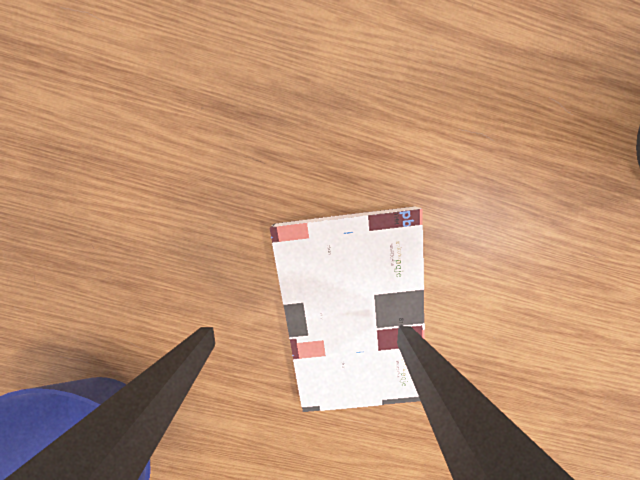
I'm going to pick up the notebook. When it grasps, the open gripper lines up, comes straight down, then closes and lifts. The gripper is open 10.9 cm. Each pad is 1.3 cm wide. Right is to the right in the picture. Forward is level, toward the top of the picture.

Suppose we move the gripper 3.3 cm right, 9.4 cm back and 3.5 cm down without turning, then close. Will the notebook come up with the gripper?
No

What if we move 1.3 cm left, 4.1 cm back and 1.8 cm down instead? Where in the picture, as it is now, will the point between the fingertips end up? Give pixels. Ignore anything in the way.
[289, 368]

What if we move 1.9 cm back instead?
[306, 361]

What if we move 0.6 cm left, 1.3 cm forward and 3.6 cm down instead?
[300, 287]

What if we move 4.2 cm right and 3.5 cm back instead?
[373, 383]

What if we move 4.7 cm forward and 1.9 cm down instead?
[306, 249]

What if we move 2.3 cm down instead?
[307, 313]

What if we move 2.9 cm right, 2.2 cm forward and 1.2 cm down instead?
[353, 292]
